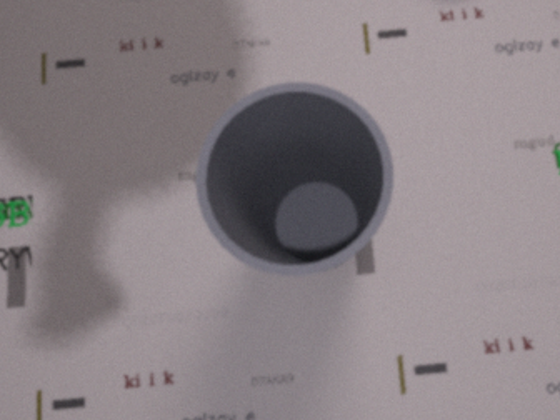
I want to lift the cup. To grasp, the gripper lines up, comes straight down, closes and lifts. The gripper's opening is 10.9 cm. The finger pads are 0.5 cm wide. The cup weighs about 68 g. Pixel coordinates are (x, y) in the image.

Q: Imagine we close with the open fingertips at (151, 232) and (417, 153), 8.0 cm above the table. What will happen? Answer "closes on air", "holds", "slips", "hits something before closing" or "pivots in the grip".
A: holds
